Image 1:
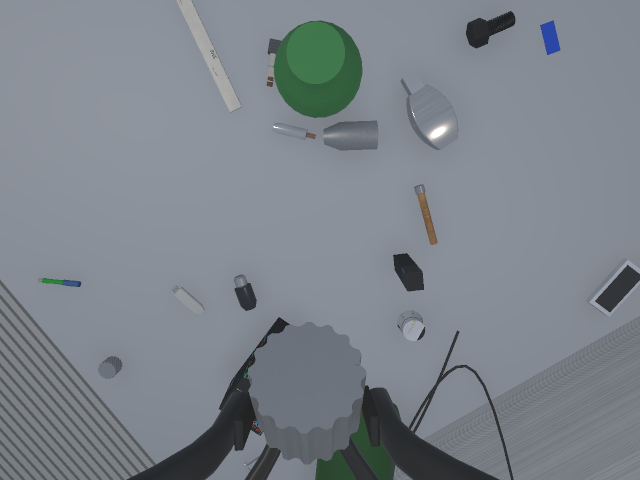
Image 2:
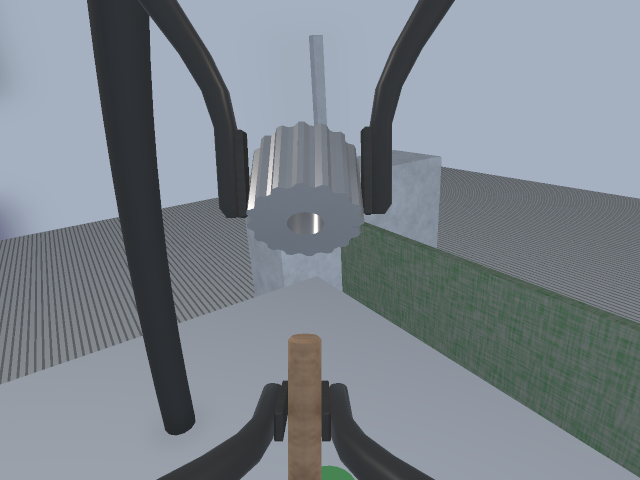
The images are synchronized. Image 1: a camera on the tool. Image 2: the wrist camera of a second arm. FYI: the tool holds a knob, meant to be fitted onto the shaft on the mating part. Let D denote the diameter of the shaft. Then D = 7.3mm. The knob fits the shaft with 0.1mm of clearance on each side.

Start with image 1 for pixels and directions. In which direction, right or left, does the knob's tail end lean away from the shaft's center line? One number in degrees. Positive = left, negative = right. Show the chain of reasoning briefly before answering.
Leading end at [309, 407]
10 mm back along its center line: [307, 388]
If it were straight, that would be at [309, 417]
The difference has a component of 1.3 px left
At about 4.72 px/mm, that's 1.3 / 4.72 = 0.3 mm
Its tail end leans asin(0.3 / 10) = 2° that way, so its leading end points right
Answer: 2

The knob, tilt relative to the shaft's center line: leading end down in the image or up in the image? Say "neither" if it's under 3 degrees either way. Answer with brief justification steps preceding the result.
Leading end at [309, 407]
10 mm back along its center line: [307, 388]
If it were straight, that would be at [309, 417]
The difference has a component of 27.9 px up in the image
At about 5.01 px/mm, that's 27.9 / 5.01 = 5.6 mm
Its tail end leans asin(5.6 / 10) = 34° that way, so its leading end points down in the image
Answer: down

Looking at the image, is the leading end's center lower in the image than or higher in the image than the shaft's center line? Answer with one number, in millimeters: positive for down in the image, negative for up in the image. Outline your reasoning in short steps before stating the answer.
Leading end at [309, 407], shaft at [308, 369]
Gap along the axis ≈ 24.1 mm
Pushed straight on, it lands at [309, 391]
Its miss has a component of 21.6 px down in the image
Scale that way ≈ 3.59 px/mm
Offset = 21.6 / 3.59 = 6.0 mm
Answer: 6.0

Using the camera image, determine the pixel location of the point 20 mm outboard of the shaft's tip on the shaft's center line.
[307, 378]

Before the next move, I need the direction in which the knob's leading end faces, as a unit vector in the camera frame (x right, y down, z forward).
[0.01, 0.72, 0.70]

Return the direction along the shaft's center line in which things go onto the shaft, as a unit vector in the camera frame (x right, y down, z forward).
[-0.02, 0.21, 0.98]

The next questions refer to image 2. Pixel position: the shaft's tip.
[304, 336]

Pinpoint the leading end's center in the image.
[305, 224]

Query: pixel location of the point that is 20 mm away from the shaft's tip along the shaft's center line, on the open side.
[305, 244]

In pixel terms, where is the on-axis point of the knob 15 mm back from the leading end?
[305, 171]

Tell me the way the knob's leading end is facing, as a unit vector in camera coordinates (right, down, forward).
[0.01, 0.82, -0.58]

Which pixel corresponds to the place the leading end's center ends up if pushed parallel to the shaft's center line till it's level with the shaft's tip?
[305, 342]

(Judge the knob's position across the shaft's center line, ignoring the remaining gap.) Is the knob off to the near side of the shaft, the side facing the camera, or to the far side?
near

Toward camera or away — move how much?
6.0 mm away from the camera.

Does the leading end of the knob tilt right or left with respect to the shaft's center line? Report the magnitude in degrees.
0 degrees
